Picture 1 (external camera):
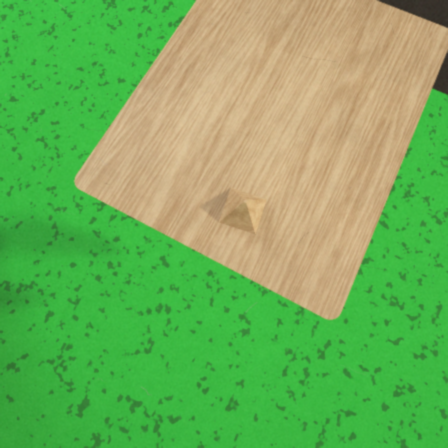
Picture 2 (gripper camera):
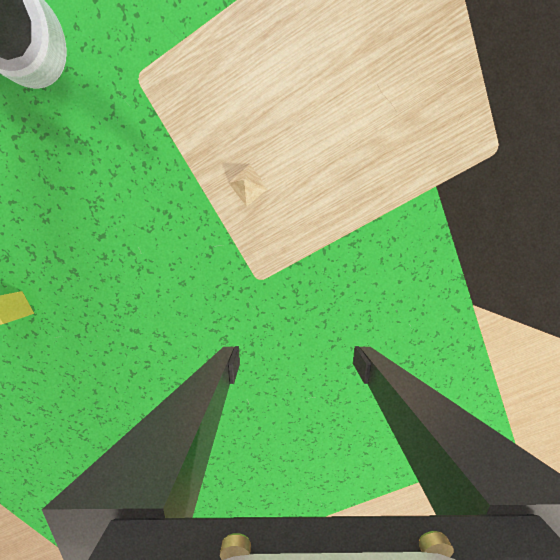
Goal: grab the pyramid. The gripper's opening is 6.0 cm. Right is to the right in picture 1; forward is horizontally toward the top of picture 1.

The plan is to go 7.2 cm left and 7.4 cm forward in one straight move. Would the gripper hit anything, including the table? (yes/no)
no
